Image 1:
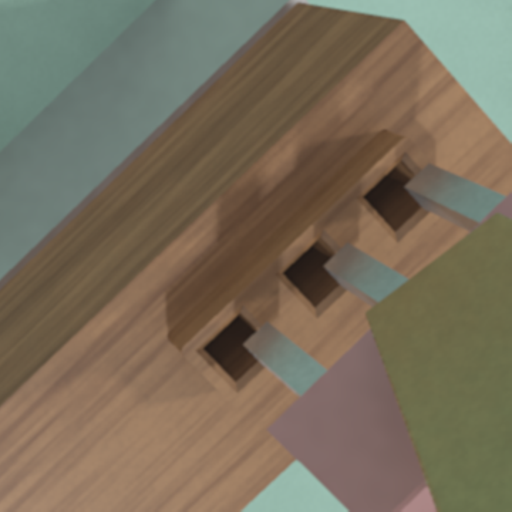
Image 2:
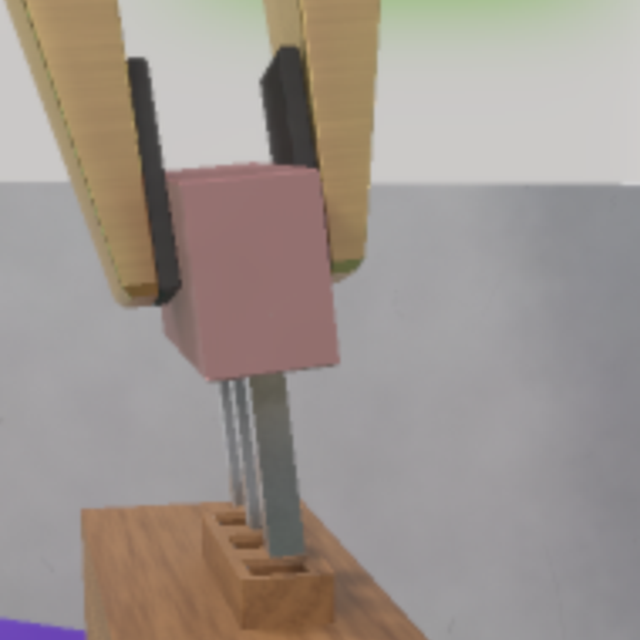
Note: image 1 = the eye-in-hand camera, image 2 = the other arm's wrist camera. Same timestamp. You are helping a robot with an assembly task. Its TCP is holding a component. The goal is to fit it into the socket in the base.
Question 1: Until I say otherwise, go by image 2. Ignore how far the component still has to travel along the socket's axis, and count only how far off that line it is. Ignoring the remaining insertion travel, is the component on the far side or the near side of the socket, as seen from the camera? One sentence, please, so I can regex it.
It is on the near side.
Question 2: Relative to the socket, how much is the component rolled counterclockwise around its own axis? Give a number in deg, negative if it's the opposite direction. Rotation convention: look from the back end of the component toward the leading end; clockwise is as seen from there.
0
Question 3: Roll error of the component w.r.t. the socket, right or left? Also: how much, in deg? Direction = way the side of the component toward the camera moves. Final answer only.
0°
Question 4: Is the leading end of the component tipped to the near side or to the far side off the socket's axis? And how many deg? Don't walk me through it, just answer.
2° to the far side
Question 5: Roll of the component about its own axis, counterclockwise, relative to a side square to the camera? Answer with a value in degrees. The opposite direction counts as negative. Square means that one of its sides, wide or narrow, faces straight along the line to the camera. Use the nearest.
+8
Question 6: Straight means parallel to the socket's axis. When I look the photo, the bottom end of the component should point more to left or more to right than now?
left
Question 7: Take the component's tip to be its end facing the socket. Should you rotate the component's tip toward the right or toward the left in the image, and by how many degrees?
Toward the left, 6°
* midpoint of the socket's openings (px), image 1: (320, 274)
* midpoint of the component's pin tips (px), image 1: (345, 265)
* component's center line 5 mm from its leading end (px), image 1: (369, 280)
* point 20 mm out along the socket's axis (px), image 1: (407, 332)
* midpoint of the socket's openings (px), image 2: (262, 540)
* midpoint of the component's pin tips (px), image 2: (265, 524)
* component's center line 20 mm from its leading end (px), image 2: (243, 344)
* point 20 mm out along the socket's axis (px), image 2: (259, 361)
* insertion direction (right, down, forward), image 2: [0.00, 0.98, 0.19]
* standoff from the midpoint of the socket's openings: 2.3 mm
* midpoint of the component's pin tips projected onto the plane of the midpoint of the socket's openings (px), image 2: (266, 545)
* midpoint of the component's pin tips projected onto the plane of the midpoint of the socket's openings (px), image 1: (336, 259)
